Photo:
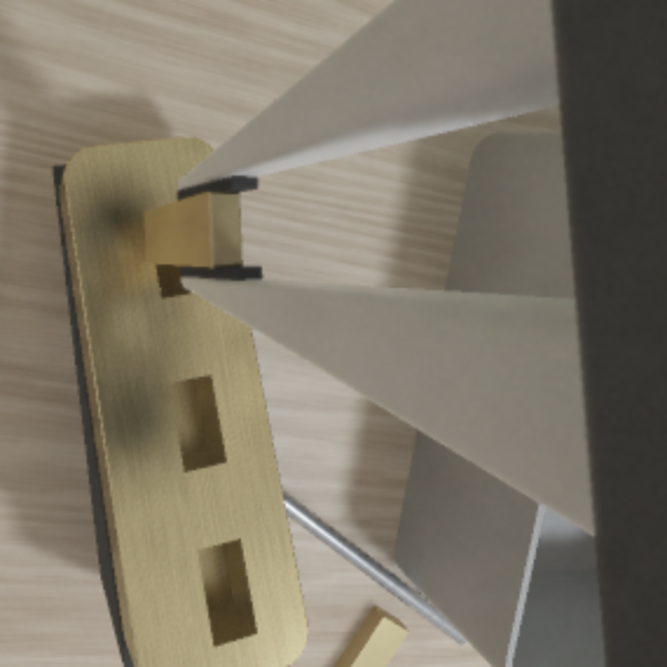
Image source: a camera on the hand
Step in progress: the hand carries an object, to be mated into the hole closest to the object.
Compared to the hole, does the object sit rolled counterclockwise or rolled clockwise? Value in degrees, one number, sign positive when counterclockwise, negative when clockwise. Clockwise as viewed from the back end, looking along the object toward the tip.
-6

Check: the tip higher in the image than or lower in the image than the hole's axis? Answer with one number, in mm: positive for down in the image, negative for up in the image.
-8

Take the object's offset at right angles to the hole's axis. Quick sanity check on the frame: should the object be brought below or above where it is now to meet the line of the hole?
Below

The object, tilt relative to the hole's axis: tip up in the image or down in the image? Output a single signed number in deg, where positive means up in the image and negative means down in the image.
7

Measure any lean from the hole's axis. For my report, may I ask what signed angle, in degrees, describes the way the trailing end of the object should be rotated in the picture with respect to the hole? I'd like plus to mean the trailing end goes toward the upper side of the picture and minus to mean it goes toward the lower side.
+7°

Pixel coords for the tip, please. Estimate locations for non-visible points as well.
(155, 236)

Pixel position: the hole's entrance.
(171, 266)

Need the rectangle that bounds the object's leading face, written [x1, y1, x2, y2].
[145, 212, 165, 261]

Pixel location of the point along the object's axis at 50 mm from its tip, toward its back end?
(211, 230)

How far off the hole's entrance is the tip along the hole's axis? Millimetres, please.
Unclear from nearly end-on: probably 0 to 4 mm. A look from the side would help.

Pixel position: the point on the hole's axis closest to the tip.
(171, 266)

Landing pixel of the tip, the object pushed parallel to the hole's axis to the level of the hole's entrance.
(154, 237)
